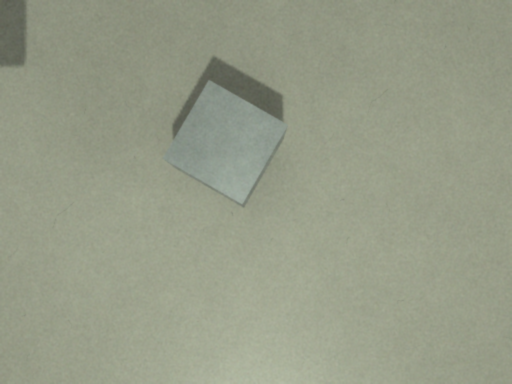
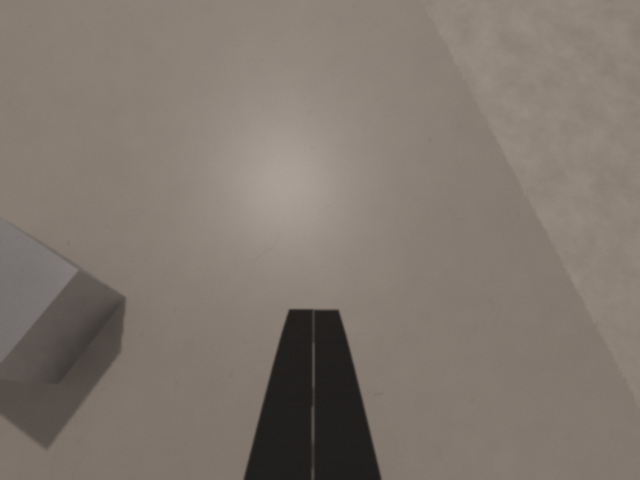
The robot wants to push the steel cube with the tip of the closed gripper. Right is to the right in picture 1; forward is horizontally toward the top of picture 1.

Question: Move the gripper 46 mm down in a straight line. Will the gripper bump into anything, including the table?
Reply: No.
